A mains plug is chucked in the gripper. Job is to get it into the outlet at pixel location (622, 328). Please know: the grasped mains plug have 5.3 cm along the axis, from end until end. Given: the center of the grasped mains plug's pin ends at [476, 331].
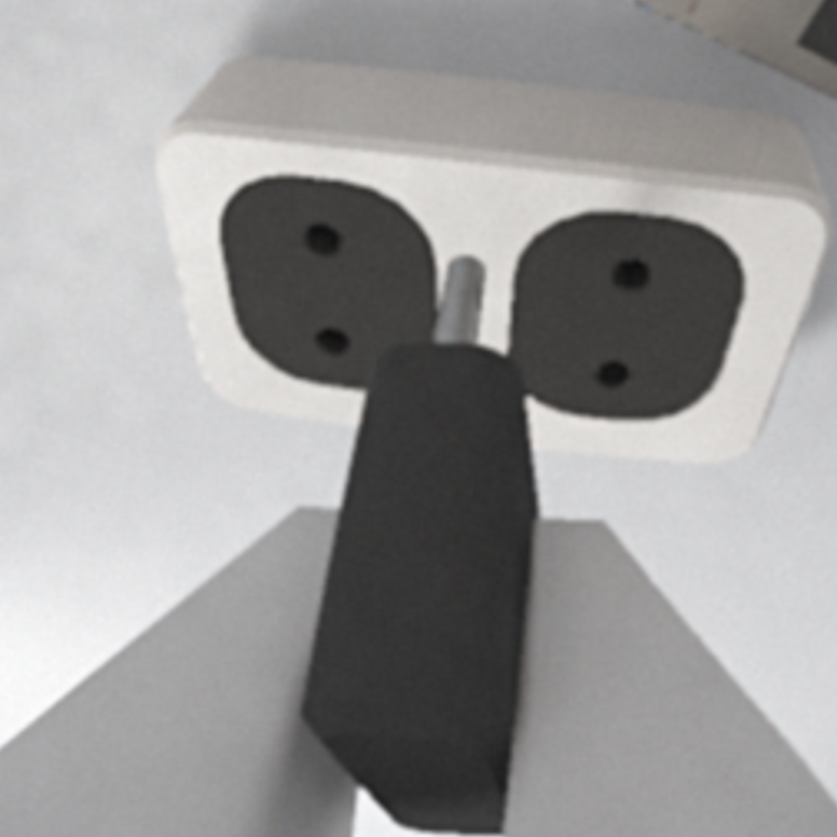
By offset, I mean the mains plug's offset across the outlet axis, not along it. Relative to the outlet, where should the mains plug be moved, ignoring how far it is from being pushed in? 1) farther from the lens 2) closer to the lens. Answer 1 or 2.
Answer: 1
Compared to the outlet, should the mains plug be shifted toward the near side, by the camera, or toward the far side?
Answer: Toward the far side, 13 mm.
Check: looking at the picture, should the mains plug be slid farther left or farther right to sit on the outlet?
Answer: Farther right
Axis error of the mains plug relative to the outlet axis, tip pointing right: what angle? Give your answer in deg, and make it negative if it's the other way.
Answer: -3
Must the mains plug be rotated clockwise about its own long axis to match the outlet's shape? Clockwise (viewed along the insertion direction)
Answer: Yes
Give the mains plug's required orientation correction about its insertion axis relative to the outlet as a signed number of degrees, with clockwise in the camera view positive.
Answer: 8°
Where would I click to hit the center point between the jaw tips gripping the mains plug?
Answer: [457, 552]
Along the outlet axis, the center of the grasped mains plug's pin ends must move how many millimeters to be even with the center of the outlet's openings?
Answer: 16 mm
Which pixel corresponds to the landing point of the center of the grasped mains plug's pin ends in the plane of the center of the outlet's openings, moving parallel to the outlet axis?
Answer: [493, 245]
